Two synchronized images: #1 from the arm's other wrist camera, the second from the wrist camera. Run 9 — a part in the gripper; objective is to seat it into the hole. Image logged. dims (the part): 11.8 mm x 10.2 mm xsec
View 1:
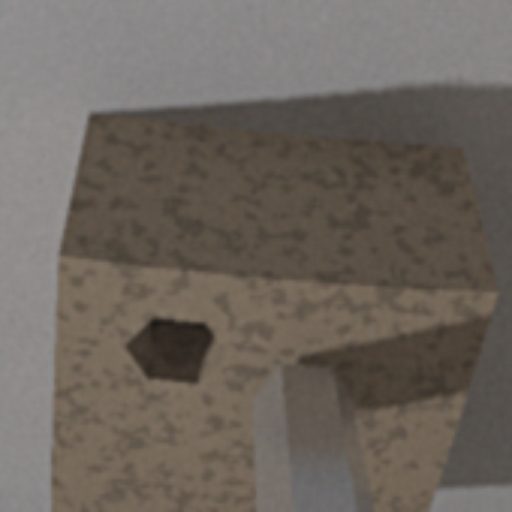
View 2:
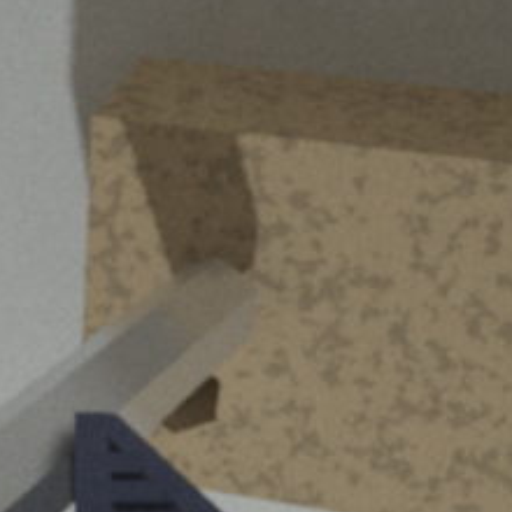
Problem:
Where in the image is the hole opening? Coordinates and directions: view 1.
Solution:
(176, 351)
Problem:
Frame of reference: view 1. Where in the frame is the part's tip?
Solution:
(303, 402)
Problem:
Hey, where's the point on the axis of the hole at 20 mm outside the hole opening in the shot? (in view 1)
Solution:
(166, 480)
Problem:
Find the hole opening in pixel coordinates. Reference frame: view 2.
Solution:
(178, 394)
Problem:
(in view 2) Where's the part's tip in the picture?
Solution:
(217, 301)
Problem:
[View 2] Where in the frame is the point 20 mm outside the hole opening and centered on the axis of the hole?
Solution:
(147, 479)
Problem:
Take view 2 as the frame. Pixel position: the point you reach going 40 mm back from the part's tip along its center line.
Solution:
(31, 458)
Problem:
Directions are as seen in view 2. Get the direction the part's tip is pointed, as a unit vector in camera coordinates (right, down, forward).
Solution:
[0.53, -0.42, 0.74]
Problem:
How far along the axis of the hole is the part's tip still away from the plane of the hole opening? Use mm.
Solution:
3 mm
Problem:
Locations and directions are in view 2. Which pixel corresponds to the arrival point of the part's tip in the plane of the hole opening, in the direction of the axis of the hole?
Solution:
(220, 292)
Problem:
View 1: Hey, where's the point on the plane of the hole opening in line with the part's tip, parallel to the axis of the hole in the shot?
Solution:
(302, 385)
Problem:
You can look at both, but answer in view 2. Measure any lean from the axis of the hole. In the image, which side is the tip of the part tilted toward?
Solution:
Right
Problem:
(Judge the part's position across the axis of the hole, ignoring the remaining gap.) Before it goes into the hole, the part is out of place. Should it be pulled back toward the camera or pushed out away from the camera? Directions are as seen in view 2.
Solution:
Pushed out
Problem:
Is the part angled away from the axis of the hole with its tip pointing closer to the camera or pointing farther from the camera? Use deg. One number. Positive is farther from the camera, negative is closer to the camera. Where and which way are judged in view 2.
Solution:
-5
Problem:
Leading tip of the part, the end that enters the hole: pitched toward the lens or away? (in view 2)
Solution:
Toward the lens
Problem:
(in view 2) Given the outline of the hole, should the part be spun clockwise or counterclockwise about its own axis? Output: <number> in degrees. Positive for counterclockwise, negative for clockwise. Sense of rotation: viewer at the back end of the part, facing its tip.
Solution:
-2
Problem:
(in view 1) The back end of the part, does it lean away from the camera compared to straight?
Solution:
No
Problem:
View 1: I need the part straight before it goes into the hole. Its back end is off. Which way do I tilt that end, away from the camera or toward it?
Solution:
Away from the camera.
